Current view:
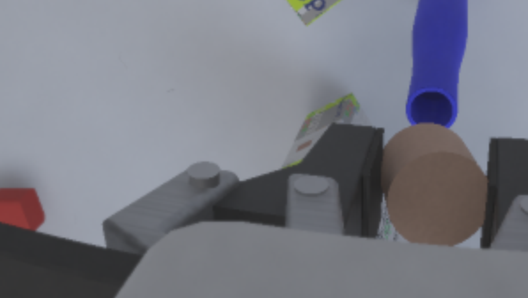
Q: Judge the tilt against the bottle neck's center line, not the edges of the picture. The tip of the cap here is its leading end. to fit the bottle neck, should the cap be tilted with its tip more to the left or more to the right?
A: right

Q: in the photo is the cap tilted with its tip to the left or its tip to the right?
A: left

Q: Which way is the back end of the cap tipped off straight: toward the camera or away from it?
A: The back end is tipped toward the camera.

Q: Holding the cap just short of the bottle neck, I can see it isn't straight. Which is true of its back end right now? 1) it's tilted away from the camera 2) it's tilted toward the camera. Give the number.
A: 2
